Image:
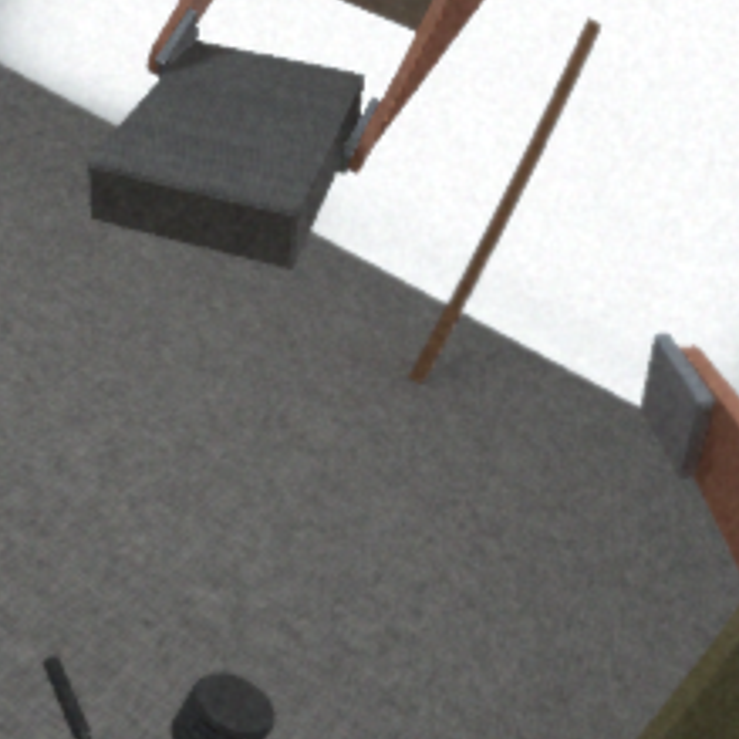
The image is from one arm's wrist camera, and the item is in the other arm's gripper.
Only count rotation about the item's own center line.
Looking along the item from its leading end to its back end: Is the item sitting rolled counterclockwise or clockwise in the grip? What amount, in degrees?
counterclockwise, 13 degrees
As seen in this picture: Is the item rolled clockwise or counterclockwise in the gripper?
counterclockwise
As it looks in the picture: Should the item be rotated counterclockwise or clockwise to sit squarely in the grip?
clockwise
